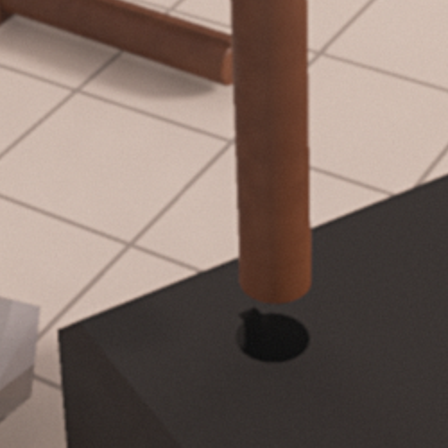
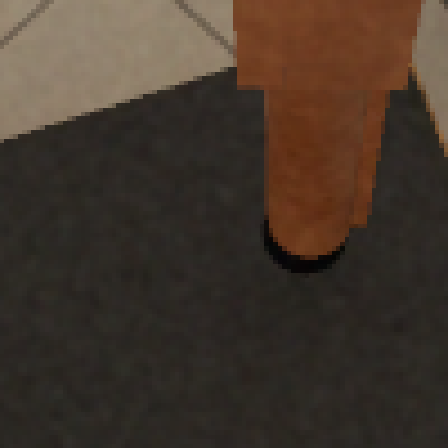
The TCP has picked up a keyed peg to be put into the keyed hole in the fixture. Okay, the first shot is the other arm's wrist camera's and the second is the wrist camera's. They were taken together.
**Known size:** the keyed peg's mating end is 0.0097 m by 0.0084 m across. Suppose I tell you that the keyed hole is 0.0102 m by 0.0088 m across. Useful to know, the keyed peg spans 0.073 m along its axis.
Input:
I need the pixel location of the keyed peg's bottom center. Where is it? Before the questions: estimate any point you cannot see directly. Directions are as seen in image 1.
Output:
[275, 283]
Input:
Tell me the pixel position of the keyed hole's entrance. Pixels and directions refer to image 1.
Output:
[272, 337]
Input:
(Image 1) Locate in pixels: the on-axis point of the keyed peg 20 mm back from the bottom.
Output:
[272, 140]
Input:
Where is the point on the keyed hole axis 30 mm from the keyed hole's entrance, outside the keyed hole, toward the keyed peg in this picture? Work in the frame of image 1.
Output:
[270, 128]
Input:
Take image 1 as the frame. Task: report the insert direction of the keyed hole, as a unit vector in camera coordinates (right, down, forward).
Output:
[0.06, 0.88, 0.46]
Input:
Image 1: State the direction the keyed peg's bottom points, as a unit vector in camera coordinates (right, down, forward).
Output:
[0.07, 0.89, 0.45]
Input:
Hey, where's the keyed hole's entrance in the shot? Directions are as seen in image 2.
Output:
[305, 231]
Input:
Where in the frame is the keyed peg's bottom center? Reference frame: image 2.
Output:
[310, 216]
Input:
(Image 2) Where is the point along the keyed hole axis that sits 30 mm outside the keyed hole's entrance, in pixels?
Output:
[302, 139]
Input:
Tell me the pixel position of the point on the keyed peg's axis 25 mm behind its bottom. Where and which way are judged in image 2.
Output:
[314, 133]
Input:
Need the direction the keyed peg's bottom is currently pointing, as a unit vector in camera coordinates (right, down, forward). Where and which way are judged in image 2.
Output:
[-0.02, 0.46, 0.89]
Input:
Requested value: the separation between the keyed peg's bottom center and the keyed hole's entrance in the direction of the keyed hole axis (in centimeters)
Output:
0.77
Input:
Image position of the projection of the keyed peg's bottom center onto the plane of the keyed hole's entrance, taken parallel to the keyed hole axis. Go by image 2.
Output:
[310, 237]
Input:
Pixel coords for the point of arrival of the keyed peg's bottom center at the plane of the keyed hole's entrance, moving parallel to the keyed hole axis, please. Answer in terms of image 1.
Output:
[275, 333]
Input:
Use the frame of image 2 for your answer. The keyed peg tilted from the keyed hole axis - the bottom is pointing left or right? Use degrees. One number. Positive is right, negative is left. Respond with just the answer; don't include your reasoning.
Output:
-1
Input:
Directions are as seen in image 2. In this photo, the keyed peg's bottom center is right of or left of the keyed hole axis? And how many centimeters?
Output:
0.05 cm right
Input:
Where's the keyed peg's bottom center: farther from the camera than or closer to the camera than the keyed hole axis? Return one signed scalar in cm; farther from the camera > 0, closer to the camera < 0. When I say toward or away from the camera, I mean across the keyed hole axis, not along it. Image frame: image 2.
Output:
-0.06
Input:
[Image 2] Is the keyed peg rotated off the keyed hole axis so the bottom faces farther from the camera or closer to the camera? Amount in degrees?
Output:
0 degrees
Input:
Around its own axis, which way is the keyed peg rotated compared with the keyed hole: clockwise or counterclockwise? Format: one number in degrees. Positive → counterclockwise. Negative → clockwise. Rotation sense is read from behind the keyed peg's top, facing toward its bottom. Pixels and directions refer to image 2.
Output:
-19
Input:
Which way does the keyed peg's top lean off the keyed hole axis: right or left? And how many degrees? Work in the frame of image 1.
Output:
1 degree left
